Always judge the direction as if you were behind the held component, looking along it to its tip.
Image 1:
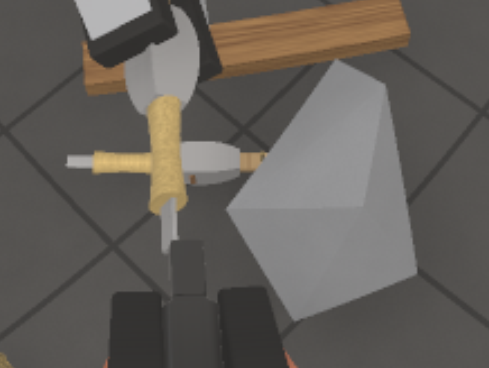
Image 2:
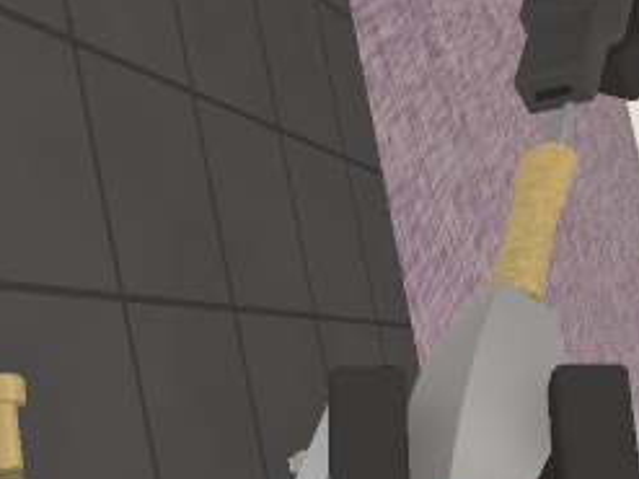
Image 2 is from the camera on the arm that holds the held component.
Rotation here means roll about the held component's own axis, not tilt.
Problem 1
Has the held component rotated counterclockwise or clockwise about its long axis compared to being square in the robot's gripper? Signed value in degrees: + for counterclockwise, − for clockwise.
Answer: -32
